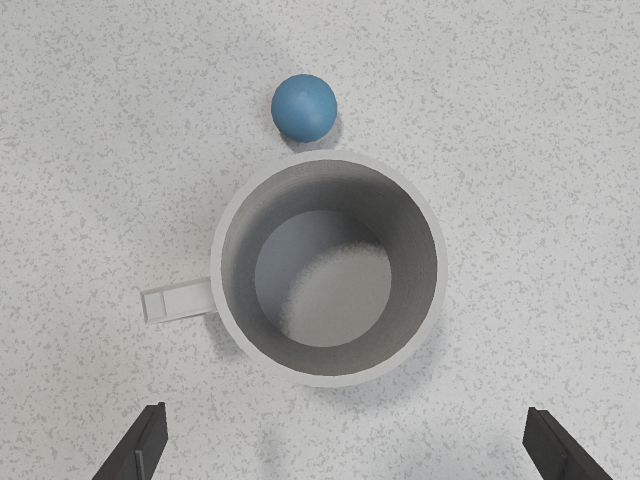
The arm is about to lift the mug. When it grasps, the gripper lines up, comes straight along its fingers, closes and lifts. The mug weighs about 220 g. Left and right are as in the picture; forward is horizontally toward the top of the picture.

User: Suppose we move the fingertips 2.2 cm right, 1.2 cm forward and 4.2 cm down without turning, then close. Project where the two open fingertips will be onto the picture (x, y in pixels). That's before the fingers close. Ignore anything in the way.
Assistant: [264, 355] and [531, 359]

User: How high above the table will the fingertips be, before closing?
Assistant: 7.0 cm

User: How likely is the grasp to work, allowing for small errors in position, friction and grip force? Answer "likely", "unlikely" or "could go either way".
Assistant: unlikely

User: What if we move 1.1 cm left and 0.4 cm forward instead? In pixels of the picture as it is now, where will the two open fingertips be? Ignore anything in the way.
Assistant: [127, 404] and [484, 408]

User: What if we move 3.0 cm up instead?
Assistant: [122, 457] and [588, 462]

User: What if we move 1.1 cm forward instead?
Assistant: [168, 378] and [522, 382]

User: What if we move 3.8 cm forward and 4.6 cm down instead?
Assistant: [208, 284] and [465, 288]
